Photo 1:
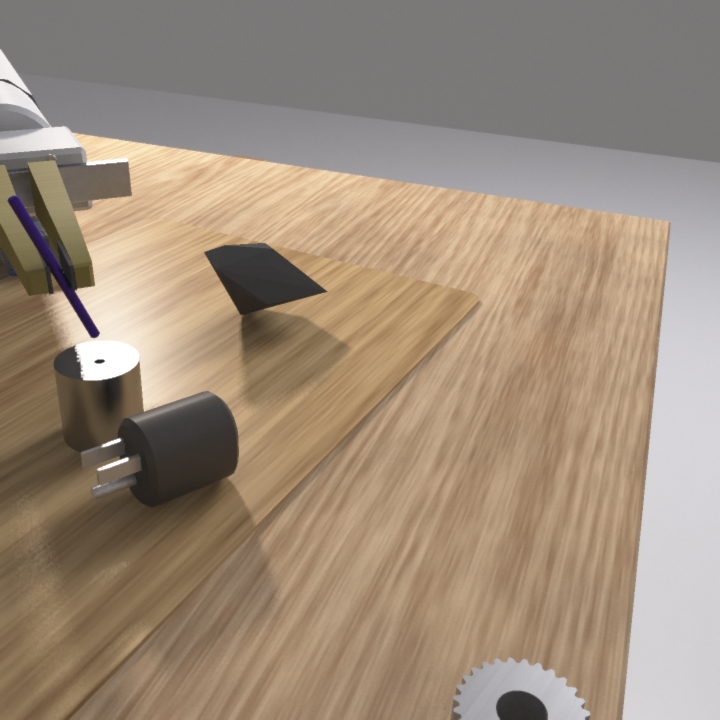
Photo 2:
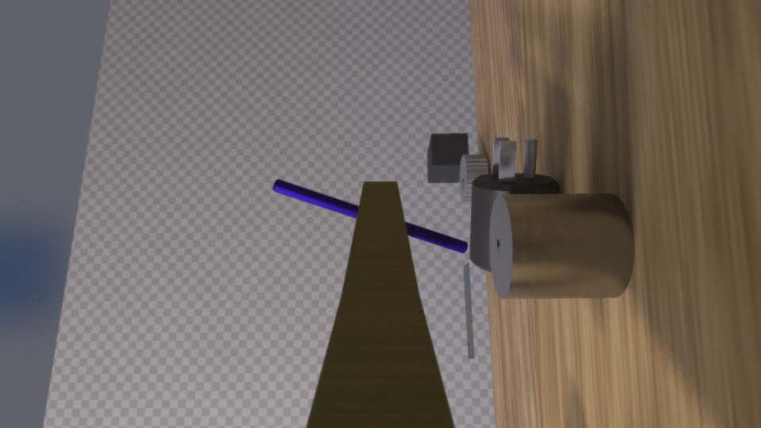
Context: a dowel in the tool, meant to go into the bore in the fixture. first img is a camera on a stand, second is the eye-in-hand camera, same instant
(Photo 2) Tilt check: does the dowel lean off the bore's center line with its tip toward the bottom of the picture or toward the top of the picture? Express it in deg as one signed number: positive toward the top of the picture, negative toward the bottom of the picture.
-18
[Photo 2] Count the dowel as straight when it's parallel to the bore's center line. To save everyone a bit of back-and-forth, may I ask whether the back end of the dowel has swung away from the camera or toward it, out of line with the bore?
Toward
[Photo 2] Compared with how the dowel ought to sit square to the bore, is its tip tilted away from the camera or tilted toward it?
Away from the camera
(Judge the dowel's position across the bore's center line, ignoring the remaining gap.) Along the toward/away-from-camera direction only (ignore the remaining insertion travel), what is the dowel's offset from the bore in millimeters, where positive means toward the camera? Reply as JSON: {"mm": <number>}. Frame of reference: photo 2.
{"mm": 1.4}
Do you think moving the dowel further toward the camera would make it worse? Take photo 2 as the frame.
Yes
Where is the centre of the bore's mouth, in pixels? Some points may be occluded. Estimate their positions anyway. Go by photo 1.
(99, 361)
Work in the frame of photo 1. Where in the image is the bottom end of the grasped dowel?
(96, 336)
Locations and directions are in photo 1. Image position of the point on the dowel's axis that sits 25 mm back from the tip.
(65, 285)
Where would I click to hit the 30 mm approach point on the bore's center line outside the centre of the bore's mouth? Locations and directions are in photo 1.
(92, 293)
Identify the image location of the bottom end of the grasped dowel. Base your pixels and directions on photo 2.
(466, 248)
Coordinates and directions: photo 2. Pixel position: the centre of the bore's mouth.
(498, 245)
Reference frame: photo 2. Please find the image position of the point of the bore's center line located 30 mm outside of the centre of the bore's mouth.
(406, 246)
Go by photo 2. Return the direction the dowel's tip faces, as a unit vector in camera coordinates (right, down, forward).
[0.94, 0.31, 0.15]
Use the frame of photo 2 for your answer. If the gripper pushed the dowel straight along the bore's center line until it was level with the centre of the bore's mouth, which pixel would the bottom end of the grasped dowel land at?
(499, 247)
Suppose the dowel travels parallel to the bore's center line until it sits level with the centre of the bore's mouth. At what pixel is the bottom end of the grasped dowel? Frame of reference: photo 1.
(98, 359)
